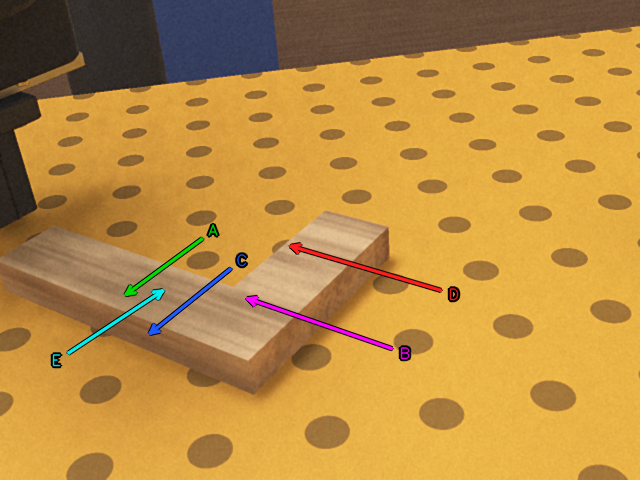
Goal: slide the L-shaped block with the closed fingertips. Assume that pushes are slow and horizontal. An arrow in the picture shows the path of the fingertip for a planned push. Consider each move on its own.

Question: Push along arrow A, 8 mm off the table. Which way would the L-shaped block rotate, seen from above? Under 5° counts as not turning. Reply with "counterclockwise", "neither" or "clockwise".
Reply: counterclockwise

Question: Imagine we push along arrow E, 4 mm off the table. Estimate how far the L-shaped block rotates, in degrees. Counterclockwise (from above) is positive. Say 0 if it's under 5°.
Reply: -10
